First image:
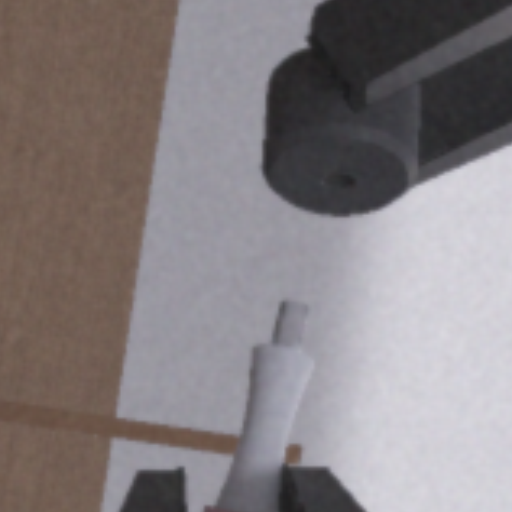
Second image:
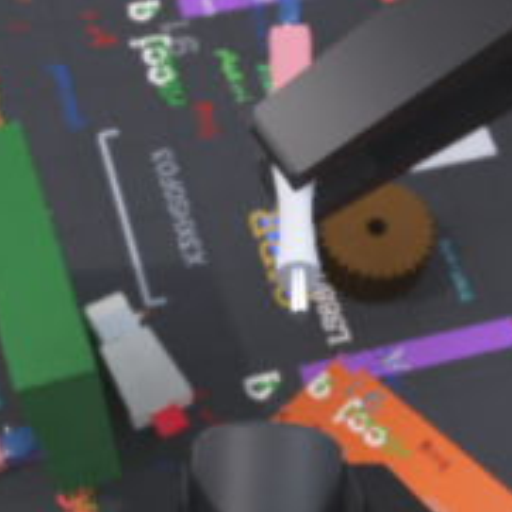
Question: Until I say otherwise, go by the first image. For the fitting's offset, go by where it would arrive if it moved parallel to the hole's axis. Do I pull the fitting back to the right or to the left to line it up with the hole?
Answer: right

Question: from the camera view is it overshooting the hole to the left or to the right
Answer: to the left

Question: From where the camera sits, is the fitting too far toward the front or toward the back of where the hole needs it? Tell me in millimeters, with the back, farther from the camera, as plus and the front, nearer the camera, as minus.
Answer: -5 mm

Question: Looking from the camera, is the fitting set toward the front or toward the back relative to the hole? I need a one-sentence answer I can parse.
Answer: It is set toward the front.

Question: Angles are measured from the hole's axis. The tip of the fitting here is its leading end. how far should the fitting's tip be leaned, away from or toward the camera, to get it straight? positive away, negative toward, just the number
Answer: +2.8°

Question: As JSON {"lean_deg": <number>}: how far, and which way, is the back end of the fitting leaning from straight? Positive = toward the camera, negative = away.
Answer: {"lean_deg": -2.8}

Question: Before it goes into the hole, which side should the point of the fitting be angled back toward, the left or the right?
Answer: It should be angled back toward the left.

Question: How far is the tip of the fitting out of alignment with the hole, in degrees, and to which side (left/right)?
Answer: 9.5 degrees, right

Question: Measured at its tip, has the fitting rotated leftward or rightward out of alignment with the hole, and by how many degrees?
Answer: Rightward, 9.5°
